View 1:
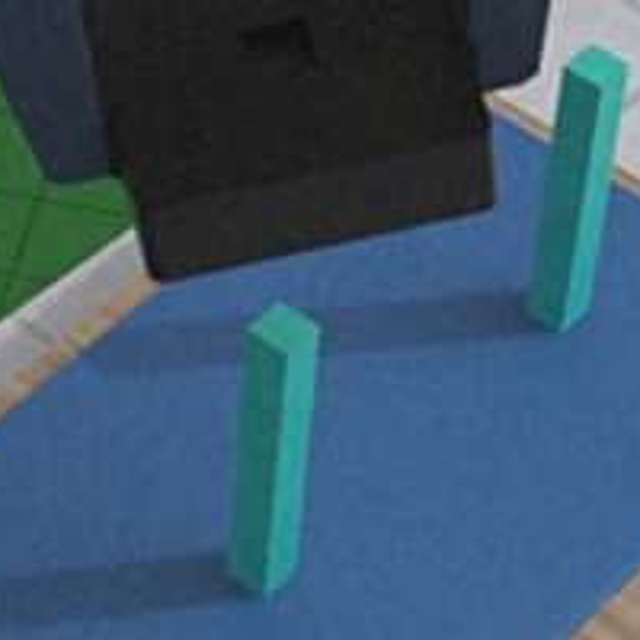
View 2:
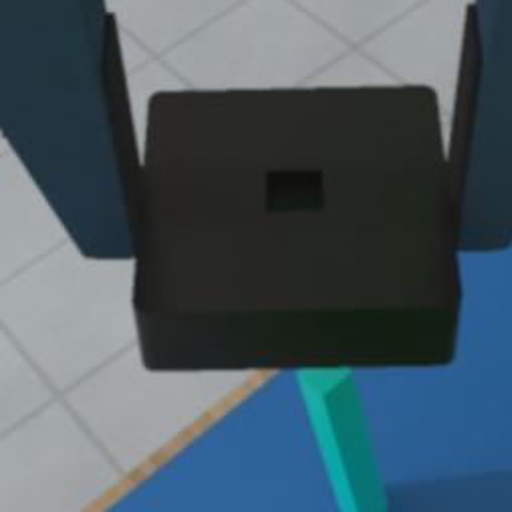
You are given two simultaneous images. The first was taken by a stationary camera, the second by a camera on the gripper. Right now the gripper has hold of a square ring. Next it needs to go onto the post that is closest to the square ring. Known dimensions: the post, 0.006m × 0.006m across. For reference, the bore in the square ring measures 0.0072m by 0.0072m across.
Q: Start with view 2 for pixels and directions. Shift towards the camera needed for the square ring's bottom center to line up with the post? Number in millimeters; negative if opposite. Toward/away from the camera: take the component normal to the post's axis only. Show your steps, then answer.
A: View 2: bottom at (296, 252), post at (324, 372)
View 1: bottom at (288, 123), post at (283, 327)
Let g be the gap along the axis, d the offset away from view 2's camera, and s the offset to the right in view 2
s ≈ 0.9 mm
In view 2 it looks 16.2 mm out along the axis: 0.59 g + 0.81 d = 16.2
In view 1 it looks 22.3 mm out along the axis: 0.71 g - 0.62 d - 0.32 s = 22.3
Solving: g = 30.1 mm, d = -1.9 mm
Answer: -1.9

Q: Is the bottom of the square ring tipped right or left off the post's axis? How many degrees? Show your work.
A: Bottom at (296, 252)
10 mm back along its center line: (294, 200)
If it were straight, that would be at (281, 203)
The difference has a component of 13.4 px right
At about 7.88 px/mm, that's 13.4 / 7.88 = 1.7 mm
Its tail end leans asin(1.7 / 10) = 10° that way, so its bottom points left
Answer: left, 10°
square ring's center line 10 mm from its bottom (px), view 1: (279, 58)
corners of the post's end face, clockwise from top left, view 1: (247, 328), (279, 301), (320, 326), (287, 354)
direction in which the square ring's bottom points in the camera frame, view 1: [0.07, 0.56, 0.83]
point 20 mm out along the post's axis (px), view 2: (300, 291)
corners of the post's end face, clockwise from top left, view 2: (296, 373), (326, 349), (352, 371), (322, 396)
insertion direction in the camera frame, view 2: [0.18, 0.61, 0.77]
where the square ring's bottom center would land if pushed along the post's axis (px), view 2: (332, 380)
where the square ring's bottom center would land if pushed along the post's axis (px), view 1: (270, 319)

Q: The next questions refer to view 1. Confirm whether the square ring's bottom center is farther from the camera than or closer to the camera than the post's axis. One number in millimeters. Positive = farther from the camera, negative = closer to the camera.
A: 1.2
